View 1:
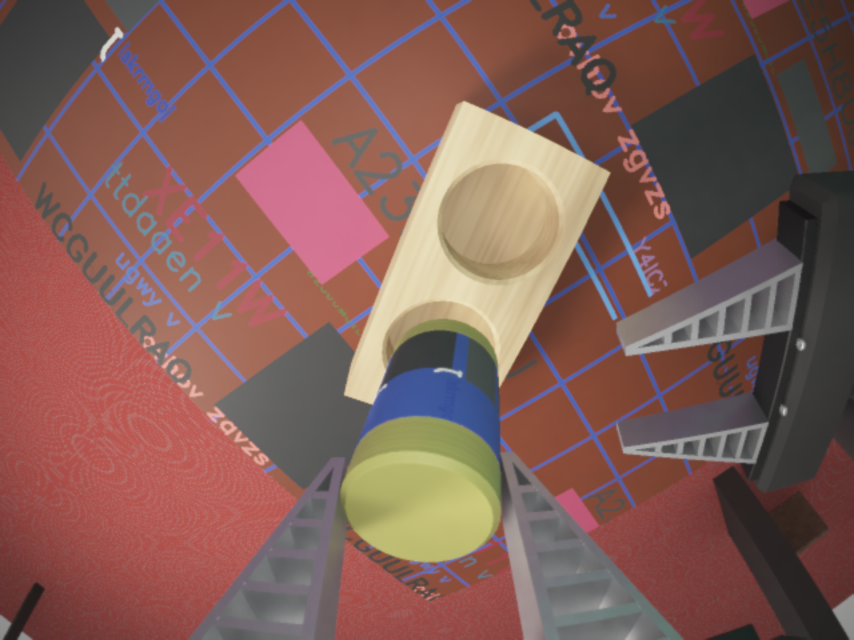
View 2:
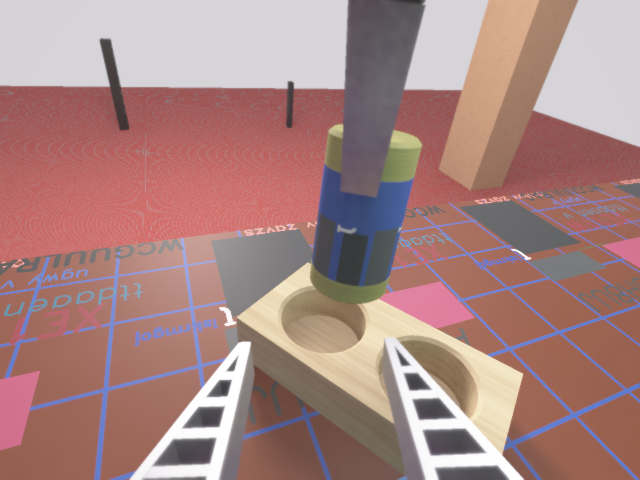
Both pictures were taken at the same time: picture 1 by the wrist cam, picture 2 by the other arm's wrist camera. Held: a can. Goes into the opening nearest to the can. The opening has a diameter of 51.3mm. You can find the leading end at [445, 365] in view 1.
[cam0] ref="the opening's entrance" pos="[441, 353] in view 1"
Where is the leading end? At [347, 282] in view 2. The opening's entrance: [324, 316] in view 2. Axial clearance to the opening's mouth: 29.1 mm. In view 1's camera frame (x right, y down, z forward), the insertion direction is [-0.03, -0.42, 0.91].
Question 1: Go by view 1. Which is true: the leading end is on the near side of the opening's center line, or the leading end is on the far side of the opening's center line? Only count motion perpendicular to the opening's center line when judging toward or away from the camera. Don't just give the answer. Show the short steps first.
View 1: leading end at [445, 365], opening at [441, 353]
View 2: leading end at [347, 282], opening at [324, 316]
Let g be the gap along the axis, d the offset away from view 1's camera, and s the offset to the right in view 1
s ≈ 1.0 mm
In view 1 it looks 4.8 mm out along the axis: 0.47 g + 0.88 d = 4.8
In view 2 it looks 19.5 mm out along the axis: 0.69 g - 0.72 s = 19.5
Solving: g = 29.3 mm, d = -10.2 mm
Answer: near side
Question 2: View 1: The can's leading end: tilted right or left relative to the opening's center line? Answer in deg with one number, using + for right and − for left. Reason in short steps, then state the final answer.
Leading end at [445, 365]
50 mm back along its center line: [431, 444]
If it were straight, that would be at [454, 445]
The difference has a component of 23.4 px left
At about 3.25 px/mm, that's 23.4 / 3.25 = 7.2 mm
Its tail end leans asin(7.2 / 50) = 8° that way, so its leading end points right
Answer: 8
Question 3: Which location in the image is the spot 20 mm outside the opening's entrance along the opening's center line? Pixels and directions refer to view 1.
[444, 375]
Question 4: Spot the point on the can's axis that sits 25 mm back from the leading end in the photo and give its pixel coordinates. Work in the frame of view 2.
[355, 242]
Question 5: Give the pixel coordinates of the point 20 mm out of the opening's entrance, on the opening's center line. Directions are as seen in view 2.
[327, 291]
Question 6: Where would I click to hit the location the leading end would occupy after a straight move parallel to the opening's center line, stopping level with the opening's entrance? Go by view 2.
[341, 319]
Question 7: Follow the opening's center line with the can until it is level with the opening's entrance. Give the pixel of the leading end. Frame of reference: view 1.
[441, 333]
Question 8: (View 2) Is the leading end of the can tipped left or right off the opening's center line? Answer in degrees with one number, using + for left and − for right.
1
